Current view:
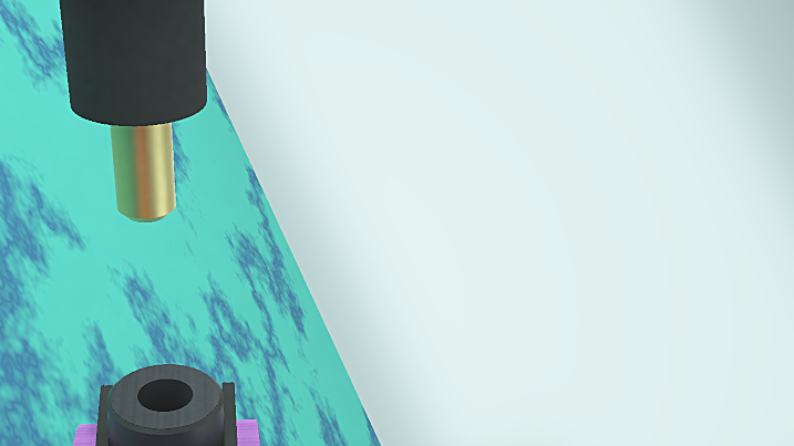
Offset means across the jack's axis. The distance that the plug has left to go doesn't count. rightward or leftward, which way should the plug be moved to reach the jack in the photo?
rightward
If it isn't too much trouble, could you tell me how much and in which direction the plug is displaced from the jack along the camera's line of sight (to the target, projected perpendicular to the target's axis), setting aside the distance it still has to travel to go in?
1.4 mm toward the camera
